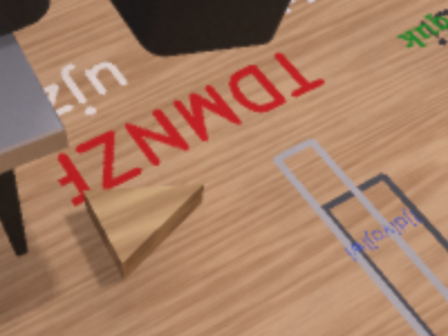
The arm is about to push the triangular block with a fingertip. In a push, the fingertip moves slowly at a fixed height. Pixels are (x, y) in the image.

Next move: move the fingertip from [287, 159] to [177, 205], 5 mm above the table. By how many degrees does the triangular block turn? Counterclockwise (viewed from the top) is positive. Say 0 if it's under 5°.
0
